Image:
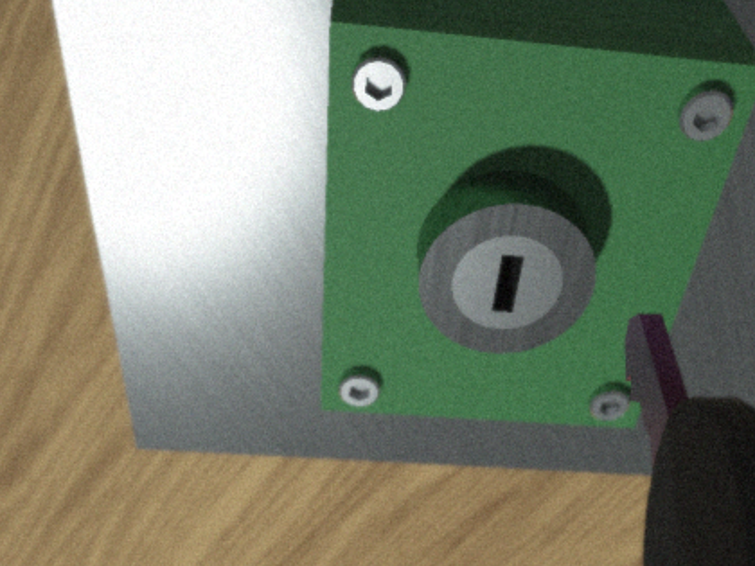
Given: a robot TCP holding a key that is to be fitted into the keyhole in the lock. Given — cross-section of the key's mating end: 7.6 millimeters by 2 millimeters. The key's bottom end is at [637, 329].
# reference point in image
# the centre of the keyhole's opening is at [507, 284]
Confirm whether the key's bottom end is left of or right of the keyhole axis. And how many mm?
12 mm right
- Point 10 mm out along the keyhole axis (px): [514, 335]
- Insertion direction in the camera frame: [-0.04, -0.74, 0.68]
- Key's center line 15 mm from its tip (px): [666, 434]
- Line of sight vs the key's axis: 36°
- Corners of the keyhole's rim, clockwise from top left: [501, 254], [524, 256], [512, 312], [491, 310]

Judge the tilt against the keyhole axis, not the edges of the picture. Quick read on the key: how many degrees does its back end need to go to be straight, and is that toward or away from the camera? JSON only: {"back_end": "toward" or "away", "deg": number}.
{"back_end": "away", "deg": 4}

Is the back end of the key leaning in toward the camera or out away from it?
toward
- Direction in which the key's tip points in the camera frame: [-0.01, -0.69, 0.72]

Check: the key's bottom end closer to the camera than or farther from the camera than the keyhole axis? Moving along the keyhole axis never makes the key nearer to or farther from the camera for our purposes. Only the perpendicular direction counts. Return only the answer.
Closer

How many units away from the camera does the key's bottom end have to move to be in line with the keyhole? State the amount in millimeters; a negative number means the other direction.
+10

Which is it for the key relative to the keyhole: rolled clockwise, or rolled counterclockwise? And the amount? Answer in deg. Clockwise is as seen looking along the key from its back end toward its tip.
5° counterclockwise

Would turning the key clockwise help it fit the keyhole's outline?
Yes.
